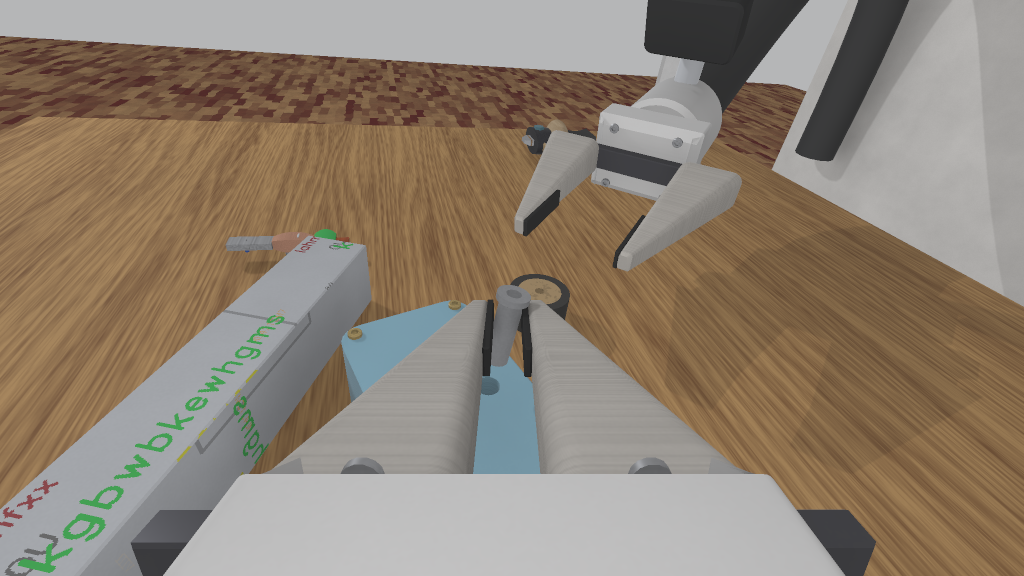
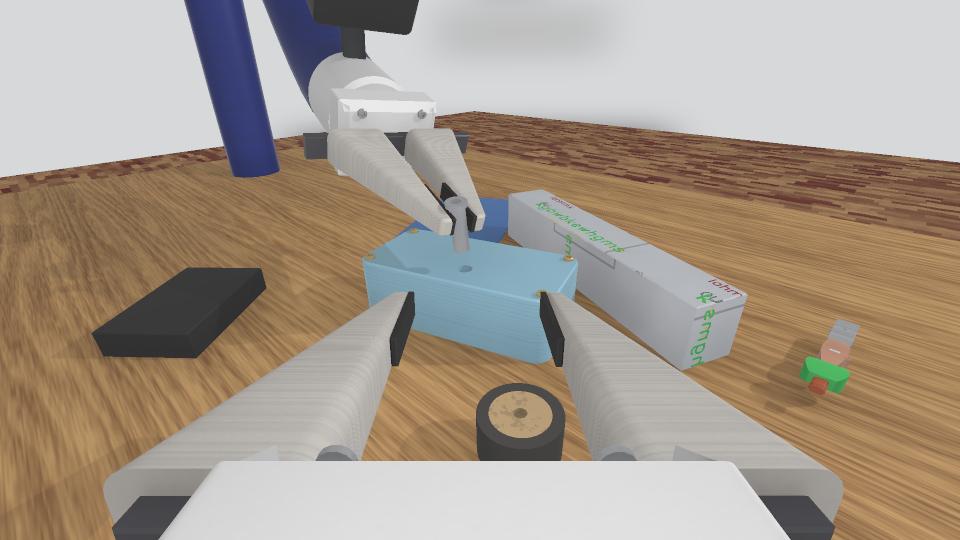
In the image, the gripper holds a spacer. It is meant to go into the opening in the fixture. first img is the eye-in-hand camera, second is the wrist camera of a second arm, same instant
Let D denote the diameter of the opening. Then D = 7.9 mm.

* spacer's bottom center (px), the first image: [496, 358]
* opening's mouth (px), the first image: [488, 385]
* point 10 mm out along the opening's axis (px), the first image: [490, 364]
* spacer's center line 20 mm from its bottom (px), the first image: [510, 306]
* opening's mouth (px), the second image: [464, 268]
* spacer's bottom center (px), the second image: [461, 248]
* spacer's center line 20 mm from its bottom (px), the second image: [457, 210]
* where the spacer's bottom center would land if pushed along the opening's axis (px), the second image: [462, 270]
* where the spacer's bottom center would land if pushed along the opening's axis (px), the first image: [493, 383]
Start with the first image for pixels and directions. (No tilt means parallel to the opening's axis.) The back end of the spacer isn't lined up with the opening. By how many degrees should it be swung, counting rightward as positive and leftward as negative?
-8°
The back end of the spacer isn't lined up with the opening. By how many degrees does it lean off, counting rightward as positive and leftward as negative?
+8°
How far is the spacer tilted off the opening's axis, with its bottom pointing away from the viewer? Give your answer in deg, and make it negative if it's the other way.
-6
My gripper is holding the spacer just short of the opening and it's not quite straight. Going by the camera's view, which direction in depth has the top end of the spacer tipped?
Away from the camera
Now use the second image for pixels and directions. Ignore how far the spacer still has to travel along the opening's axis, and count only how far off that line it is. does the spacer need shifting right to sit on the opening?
yes
